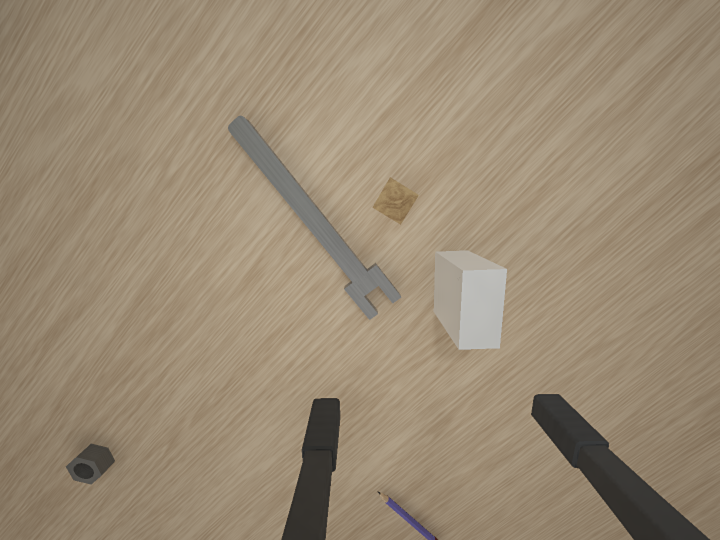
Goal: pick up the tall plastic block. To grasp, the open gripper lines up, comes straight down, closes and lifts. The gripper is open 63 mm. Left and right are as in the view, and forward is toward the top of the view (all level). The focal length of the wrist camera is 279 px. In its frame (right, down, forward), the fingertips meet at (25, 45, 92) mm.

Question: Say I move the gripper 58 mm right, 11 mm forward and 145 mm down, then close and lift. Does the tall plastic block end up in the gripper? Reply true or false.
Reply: true

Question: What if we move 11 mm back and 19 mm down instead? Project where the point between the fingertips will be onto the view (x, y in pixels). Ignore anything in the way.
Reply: (421, 395)

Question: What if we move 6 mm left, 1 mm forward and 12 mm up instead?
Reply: (427, 433)

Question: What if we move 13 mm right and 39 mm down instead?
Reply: (440, 345)

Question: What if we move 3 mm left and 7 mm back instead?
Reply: (426, 423)
